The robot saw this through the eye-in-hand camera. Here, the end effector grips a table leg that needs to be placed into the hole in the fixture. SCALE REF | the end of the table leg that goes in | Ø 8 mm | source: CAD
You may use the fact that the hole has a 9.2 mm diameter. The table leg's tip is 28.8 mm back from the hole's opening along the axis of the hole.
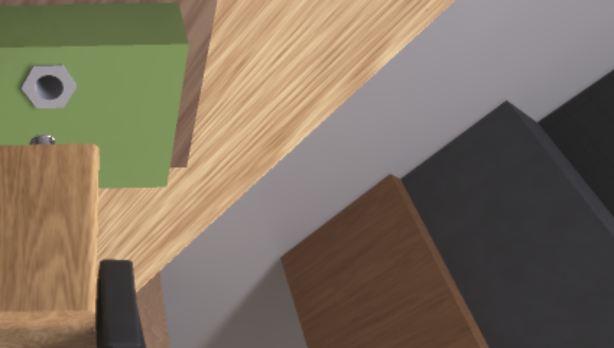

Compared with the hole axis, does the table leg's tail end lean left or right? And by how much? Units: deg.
0.0 deg
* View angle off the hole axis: 34.4 deg
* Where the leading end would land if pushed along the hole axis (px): (44, 85)
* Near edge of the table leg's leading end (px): (42, 133)
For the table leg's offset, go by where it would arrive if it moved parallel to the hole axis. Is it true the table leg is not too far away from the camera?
Yes
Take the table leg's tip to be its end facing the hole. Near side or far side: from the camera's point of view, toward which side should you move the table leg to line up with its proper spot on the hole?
Far side
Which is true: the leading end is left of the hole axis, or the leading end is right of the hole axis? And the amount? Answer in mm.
1.5 mm left
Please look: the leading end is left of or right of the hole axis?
Left
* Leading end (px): (42, 144)
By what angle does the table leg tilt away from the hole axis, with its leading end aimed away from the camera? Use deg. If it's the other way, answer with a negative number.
0.0
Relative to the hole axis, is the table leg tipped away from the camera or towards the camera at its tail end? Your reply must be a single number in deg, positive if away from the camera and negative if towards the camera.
0.0
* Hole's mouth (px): (49, 87)
